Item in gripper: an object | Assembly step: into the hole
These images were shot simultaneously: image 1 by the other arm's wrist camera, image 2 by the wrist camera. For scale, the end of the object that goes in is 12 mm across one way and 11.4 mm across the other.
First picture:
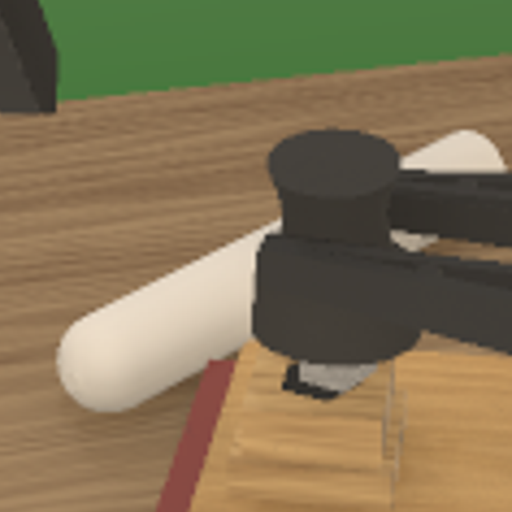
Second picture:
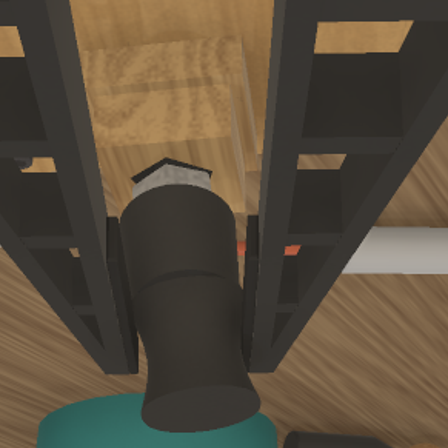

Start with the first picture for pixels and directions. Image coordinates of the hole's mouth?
(320, 378)

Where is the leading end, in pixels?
(335, 368)

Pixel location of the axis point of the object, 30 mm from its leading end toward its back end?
(334, 204)

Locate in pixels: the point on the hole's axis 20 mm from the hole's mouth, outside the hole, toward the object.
(321, 264)

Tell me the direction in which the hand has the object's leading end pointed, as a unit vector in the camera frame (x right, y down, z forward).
[0.02, 0.76, 0.65]

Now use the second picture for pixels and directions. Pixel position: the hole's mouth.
(173, 182)

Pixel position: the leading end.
(171, 185)

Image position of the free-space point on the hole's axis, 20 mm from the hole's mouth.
(173, 300)

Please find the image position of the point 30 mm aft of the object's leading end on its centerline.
(195, 366)

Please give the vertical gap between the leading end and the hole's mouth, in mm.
2.1 mm

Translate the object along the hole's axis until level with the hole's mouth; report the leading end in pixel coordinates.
(171, 173)

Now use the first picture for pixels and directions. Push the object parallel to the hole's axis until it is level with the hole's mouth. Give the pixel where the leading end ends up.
(335, 380)

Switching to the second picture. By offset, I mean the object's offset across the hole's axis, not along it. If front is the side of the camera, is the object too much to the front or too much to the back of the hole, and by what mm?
Too much to the front, 2.4 mm.

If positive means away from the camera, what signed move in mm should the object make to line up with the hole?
+2.4 mm

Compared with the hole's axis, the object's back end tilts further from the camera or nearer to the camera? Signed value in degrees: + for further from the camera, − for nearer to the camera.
-1

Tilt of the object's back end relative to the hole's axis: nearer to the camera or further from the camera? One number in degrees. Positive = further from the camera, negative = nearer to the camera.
-1

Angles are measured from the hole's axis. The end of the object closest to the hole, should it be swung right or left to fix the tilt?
It should be swung right.

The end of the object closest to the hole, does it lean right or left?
It leans left.

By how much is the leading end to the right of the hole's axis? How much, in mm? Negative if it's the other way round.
-0.2

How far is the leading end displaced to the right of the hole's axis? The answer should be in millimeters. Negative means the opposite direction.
-0.2
